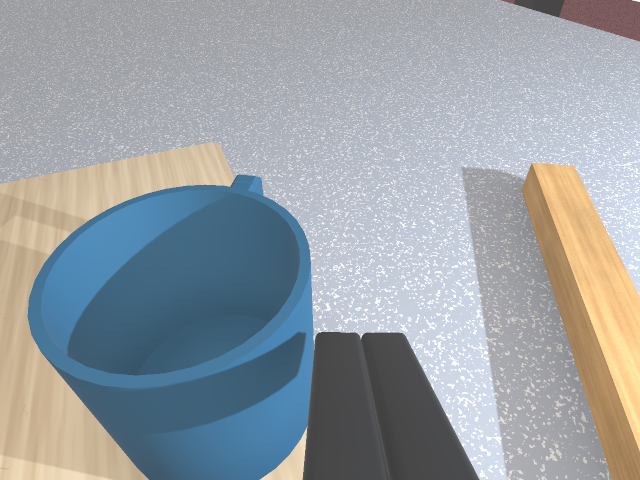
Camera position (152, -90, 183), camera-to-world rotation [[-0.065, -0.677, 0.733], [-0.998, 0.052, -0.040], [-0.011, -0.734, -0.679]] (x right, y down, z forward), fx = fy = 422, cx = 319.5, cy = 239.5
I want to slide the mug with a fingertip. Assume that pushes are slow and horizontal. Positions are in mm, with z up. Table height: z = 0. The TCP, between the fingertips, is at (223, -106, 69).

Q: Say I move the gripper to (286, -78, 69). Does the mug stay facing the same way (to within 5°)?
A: No
